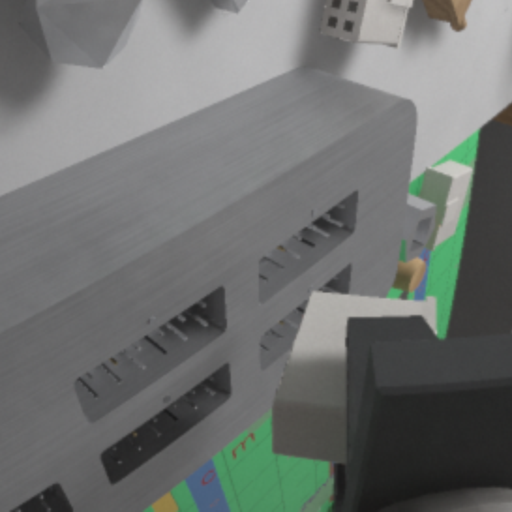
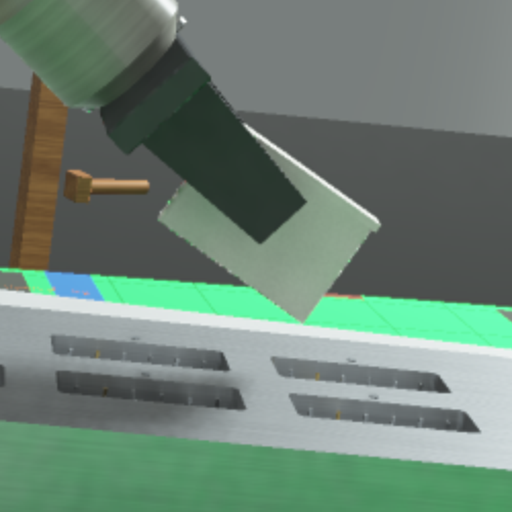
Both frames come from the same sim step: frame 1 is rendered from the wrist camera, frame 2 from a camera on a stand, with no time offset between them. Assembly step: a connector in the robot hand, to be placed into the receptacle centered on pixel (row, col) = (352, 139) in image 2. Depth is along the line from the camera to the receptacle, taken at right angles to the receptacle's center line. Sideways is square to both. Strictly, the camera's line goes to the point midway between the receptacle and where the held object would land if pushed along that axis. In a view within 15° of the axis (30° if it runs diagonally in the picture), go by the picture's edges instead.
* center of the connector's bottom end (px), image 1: (294, 365)
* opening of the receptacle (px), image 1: (157, 354)
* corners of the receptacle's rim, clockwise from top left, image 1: (72, 381), (224, 283), (227, 330), (88, 426)
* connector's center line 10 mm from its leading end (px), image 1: (343, 372)
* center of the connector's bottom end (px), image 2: (230, 268)
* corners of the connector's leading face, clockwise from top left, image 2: (159, 214), (301, 315), (303, 325), (157, 220)
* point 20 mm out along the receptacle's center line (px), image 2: (151, 265)
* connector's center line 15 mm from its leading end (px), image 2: (270, 213)
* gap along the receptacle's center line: 21.5 mm
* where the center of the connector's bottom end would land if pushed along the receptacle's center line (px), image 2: (216, 361)
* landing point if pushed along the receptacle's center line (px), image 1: (218, 316)

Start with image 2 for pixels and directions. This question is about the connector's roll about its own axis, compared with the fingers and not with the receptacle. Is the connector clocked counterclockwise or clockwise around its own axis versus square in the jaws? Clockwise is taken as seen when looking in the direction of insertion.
clockwise

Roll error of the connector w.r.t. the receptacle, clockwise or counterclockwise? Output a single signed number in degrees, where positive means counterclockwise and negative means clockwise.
-10.6

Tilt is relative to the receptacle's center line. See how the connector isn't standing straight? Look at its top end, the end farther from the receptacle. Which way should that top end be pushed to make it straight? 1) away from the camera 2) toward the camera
2

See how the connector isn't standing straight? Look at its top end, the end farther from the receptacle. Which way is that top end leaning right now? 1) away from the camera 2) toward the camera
1

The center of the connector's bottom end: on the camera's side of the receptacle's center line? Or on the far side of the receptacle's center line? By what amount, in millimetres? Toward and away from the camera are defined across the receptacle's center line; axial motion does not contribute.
1.6 mm to the far side

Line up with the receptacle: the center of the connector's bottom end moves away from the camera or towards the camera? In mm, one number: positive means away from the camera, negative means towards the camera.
-1.6

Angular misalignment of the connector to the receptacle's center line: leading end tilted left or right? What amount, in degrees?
27.6° left
